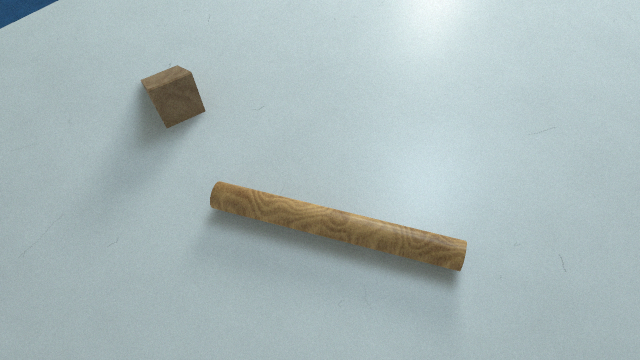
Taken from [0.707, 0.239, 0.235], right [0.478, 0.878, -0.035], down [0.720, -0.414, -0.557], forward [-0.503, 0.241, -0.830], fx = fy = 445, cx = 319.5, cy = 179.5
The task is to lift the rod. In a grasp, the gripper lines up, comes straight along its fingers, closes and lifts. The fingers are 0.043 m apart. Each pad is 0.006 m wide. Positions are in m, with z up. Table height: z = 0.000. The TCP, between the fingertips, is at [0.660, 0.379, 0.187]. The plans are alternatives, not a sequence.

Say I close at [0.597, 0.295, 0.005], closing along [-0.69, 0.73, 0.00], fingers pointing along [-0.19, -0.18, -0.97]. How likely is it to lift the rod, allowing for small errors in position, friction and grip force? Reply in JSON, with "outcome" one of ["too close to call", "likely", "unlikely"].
{"outcome": "likely"}

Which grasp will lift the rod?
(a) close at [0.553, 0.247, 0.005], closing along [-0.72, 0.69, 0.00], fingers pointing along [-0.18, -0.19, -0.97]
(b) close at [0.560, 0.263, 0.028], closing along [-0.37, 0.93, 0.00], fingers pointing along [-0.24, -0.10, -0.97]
(a)

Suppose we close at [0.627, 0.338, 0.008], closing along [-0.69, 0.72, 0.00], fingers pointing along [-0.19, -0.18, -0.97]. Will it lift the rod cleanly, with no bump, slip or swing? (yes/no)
yes

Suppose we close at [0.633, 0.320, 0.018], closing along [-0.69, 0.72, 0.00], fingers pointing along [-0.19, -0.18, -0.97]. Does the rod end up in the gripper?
No.

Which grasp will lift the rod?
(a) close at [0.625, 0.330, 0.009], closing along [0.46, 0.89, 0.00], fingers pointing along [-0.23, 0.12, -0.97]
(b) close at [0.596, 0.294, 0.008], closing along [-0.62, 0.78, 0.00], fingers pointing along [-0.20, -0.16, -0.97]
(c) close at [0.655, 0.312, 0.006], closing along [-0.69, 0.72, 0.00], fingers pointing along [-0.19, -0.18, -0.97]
(b)

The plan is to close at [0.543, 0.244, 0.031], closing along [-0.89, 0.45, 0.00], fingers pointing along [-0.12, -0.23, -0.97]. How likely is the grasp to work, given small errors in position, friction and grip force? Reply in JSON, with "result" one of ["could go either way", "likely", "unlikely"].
{"result": "unlikely"}

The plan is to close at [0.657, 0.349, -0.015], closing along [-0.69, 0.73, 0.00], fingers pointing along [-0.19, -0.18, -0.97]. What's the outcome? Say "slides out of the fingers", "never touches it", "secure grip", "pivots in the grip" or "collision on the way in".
collision on the way in
